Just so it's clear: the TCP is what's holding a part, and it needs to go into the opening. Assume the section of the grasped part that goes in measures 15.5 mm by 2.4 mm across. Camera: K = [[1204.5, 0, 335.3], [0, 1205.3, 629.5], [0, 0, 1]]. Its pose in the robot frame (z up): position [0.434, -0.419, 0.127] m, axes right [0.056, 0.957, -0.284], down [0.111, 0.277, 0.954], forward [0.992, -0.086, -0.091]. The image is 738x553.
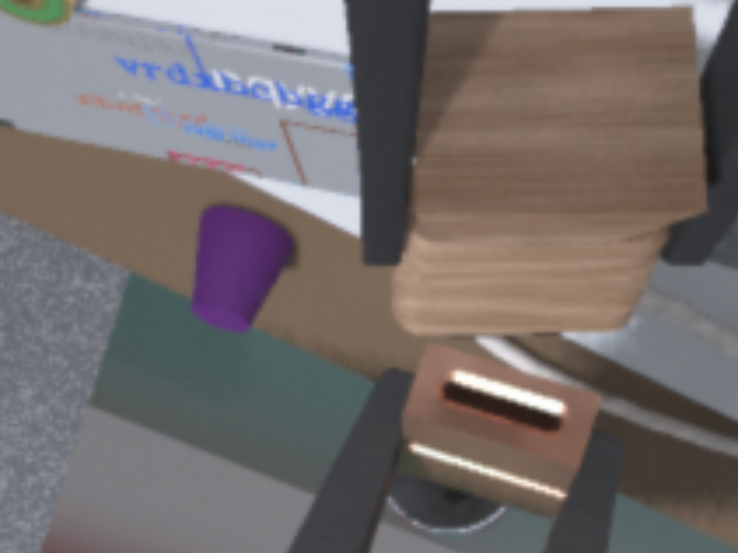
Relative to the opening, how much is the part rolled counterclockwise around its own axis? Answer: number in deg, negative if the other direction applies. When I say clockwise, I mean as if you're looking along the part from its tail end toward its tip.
19
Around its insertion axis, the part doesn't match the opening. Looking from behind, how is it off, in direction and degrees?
Counter-clockwise by 19°
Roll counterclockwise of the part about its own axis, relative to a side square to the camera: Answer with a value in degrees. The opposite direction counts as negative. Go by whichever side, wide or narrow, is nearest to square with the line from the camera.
14
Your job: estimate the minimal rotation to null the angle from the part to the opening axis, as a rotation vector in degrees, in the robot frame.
[0, 0, 0]
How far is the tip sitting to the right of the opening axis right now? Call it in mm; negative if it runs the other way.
-2.1
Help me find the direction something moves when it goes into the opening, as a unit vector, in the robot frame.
[1.00, 0.00, 0.09]
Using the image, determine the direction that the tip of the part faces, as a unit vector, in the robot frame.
[1.00, 0.00, 0.09]
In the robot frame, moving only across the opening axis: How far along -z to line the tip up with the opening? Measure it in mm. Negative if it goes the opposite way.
-5.4
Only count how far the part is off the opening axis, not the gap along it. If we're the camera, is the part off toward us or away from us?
away from us
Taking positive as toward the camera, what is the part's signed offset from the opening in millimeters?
-5.5 mm
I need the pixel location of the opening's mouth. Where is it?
(502, 403)
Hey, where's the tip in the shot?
(504, 327)
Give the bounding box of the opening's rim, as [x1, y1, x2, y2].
[439, 375, 565, 433]
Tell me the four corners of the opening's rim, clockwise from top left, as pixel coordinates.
(447, 375), (565, 411), (558, 433), (439, 396)
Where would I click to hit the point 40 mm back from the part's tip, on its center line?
(552, 125)
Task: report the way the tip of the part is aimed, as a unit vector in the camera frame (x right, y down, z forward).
[0.03, 0.20, 0.98]
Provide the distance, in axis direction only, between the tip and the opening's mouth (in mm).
9.4 mm
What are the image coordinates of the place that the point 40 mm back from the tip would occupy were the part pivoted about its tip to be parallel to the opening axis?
(552, 125)
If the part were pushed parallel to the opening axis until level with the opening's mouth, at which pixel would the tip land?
(496, 360)
